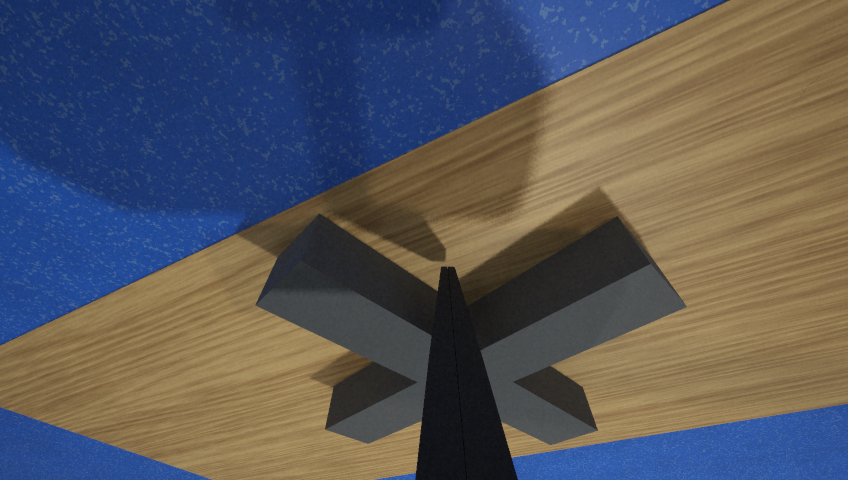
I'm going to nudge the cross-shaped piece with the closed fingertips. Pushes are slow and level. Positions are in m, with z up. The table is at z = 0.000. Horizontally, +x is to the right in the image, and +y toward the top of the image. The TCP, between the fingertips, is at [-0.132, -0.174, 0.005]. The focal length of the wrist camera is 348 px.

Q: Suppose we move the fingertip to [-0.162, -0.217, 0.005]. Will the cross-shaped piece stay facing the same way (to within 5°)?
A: No.
